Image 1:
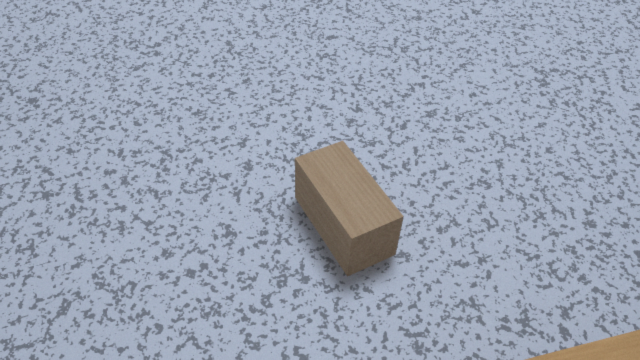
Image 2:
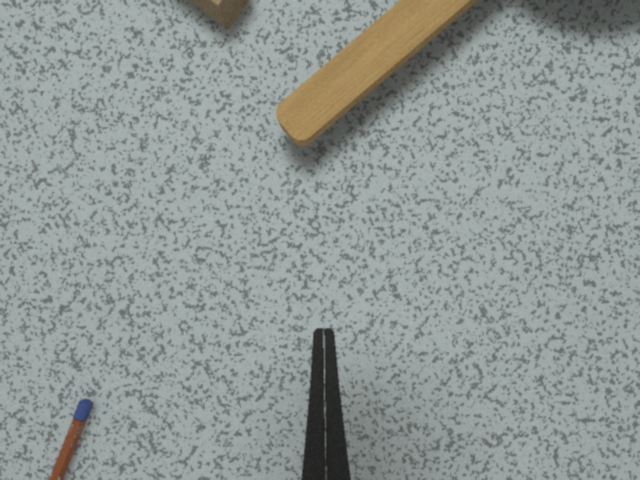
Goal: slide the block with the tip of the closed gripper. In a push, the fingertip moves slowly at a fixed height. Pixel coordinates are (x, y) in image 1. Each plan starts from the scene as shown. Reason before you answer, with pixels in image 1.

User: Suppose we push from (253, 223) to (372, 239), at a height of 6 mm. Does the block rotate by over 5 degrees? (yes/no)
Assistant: Center of mass: (345, 206)
Looking along the push, its line passes 10 mm right of the center of mass.
Pushing on the right turns it counterclockwise.
Answer: yes

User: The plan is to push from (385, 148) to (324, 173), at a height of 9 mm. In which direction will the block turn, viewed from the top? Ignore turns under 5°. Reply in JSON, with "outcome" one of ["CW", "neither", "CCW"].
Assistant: Center of mass: (345, 206)
Looking along the push, its line passes 22 mm right of the center of mass.
Pushing on the right turns it counterclockwise.
Answer: {"outcome": "CCW"}

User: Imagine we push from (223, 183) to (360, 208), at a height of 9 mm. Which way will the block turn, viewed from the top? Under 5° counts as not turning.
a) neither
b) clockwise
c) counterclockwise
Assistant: Center of mass: (345, 206)
Looking along the push, its line passes 3 mm left of the center of mass.
The fingertip meets that side 41° from head-on, so it slides along it, and the force ends up left of the center of mass.
That turns it clockwise.
Answer: b
